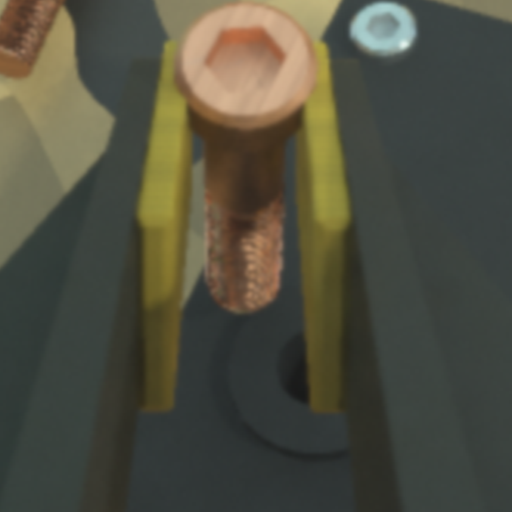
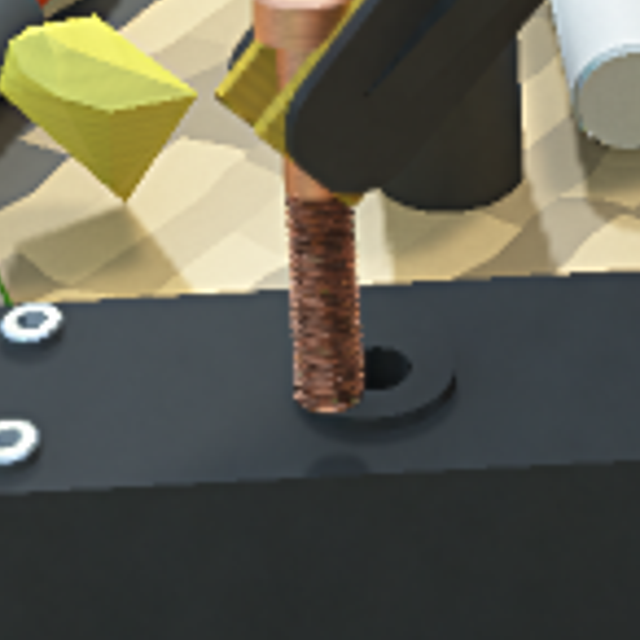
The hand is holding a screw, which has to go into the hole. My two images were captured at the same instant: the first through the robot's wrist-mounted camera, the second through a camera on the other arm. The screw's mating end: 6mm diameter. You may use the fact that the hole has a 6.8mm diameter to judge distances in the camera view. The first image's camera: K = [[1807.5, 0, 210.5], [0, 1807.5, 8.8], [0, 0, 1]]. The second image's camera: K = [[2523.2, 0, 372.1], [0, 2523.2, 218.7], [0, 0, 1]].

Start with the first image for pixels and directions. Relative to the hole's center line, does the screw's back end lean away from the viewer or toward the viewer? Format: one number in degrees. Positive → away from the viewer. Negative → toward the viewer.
-7
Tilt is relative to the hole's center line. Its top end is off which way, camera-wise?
Toward the camera.
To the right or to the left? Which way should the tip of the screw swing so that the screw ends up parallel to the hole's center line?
Right
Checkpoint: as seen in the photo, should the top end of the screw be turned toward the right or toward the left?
left
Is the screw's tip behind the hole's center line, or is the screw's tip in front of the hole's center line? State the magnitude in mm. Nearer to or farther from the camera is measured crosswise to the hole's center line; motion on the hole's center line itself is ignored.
7.8 mm behind
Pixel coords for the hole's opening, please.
[317, 366]
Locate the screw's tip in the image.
[243, 280]
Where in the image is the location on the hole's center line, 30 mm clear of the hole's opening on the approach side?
[272, 180]
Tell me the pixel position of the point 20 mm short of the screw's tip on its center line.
[244, 177]
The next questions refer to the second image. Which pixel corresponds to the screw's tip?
[330, 397]
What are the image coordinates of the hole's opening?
[374, 368]
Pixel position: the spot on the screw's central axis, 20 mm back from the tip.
[318, 186]
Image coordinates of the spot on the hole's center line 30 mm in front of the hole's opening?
[348, 81]
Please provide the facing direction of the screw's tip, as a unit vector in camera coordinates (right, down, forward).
[0.04, 0.92, 0.39]
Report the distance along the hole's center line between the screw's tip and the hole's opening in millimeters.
2.9 mm
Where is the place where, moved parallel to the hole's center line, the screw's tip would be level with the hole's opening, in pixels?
[333, 424]
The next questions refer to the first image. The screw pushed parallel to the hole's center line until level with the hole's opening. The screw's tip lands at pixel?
[248, 296]
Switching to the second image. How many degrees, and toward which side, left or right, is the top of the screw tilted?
2 degrees, right
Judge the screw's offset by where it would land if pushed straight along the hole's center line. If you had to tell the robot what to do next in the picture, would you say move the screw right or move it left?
I'd say move it right.
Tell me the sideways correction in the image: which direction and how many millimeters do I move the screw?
Right, 4.2 mm
